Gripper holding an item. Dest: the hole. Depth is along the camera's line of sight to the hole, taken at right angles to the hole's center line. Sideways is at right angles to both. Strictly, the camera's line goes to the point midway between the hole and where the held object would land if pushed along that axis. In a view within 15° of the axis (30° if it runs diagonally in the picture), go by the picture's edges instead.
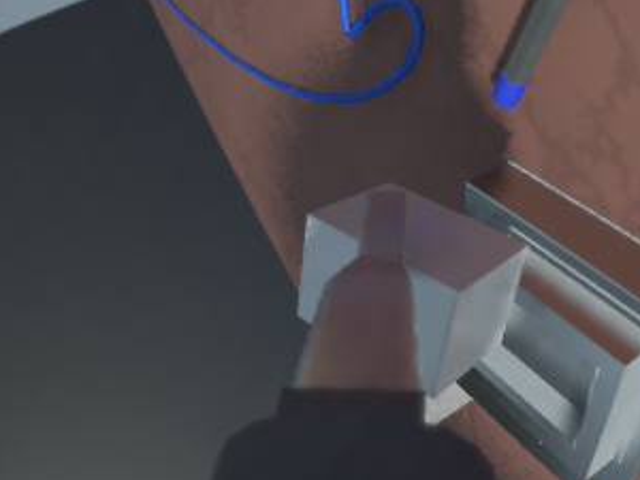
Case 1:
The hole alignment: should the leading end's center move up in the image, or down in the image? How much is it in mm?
down, 32 mm

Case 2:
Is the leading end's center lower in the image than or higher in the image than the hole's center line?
higher

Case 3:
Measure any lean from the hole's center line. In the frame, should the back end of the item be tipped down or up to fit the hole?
up

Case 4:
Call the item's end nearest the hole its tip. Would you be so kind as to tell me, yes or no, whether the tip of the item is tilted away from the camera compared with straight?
Yes

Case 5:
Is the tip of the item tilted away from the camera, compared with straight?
Yes
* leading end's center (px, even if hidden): (446, 260)
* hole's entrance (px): (520, 360)
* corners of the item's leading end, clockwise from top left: (393, 185), (526, 245), (500, 336), (379, 271)
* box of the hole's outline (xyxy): [464, 273, 591, 446]
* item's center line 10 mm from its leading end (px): (424, 273)
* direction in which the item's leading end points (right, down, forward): [0.63, -0.24, 0.74]
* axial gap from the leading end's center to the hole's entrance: 10 mm
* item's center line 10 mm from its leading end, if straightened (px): (414, 276)
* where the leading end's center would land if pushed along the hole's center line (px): (478, 244)
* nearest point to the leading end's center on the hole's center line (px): (491, 379)
